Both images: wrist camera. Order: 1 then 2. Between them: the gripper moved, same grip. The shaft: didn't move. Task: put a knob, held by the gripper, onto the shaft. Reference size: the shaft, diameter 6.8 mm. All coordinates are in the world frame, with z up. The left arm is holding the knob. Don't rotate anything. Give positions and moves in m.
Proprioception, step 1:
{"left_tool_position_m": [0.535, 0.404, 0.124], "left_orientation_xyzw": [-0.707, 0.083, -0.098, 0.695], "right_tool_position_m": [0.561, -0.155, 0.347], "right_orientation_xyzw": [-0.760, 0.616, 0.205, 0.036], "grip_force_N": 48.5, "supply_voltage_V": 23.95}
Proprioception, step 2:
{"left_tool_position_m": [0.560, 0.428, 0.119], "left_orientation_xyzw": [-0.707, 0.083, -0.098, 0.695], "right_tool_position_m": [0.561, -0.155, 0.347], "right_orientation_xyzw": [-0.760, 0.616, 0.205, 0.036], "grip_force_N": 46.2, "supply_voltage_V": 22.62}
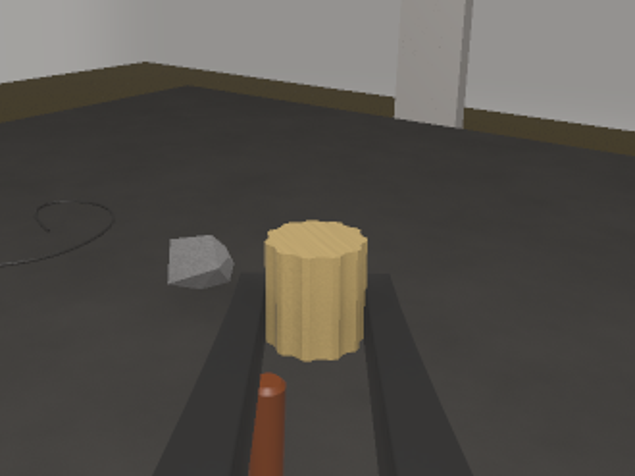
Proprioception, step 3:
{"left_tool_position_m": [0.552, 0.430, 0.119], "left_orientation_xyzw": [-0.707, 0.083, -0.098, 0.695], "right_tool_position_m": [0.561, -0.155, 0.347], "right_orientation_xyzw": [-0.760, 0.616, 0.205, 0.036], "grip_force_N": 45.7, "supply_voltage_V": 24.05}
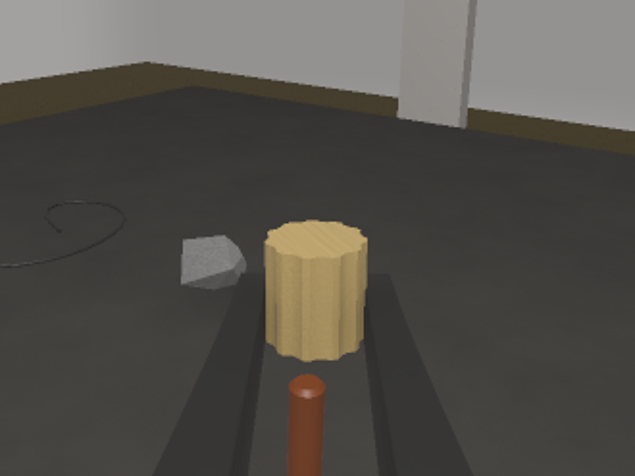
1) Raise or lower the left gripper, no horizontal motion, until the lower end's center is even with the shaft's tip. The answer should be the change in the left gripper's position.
[0.000, 0.000, -0.011]
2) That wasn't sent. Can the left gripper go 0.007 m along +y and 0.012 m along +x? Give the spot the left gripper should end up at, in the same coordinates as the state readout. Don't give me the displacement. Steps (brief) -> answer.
Now at [0.552, 0.430, 0.119]
Move by [0.012, 0.007, 0.000]
x: 0.552 + 0.012 = 0.564
y: 0.430 + 0.007 = 0.437
z: 0.119 + 0.000 = 0.119
Answer: [0.564, 0.437, 0.119]
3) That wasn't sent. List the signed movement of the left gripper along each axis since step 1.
[0.017, 0.026, -0.005]
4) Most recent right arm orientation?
[-0.760, 0.616, 0.205, 0.036]
